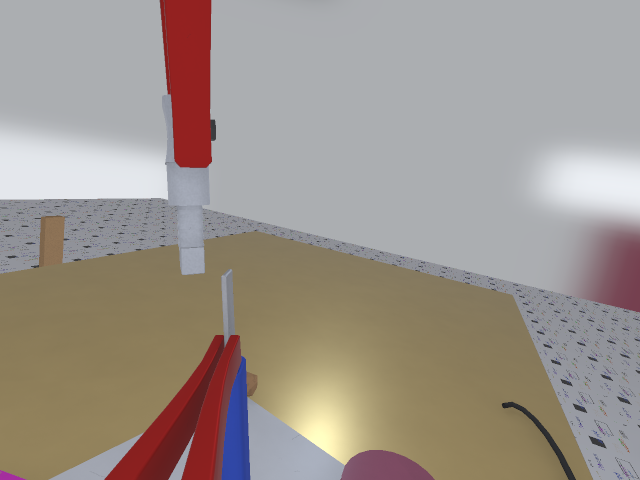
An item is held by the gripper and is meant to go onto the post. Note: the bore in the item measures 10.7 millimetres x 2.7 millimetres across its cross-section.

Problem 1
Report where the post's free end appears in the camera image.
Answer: (226, 272)
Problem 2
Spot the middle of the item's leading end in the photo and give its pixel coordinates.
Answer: (192, 269)
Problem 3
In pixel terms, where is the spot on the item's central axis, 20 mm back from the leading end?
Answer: (189, 218)
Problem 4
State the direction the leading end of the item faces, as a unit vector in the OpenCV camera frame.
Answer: [0.00, 0.99, 0.13]
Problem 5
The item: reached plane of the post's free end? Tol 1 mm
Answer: yes
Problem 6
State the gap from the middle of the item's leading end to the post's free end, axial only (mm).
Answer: 0 mm
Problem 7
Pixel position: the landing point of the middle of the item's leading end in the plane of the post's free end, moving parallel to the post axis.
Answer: (192, 271)
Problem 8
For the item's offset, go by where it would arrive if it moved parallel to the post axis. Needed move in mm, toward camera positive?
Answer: 6 mm
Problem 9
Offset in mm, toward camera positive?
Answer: -6 mm
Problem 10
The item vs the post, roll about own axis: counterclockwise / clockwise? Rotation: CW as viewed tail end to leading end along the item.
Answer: counterclockwise
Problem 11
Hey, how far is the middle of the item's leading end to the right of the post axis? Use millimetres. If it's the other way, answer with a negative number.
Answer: -13
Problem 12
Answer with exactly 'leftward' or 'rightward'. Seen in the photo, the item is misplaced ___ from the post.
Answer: leftward
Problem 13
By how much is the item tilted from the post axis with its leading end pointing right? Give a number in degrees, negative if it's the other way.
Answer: -1
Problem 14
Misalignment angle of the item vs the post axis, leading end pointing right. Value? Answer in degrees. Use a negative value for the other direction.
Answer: -1
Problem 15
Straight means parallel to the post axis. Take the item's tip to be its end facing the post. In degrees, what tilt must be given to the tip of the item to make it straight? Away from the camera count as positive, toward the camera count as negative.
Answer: +2°
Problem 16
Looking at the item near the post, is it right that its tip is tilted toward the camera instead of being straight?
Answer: Yes
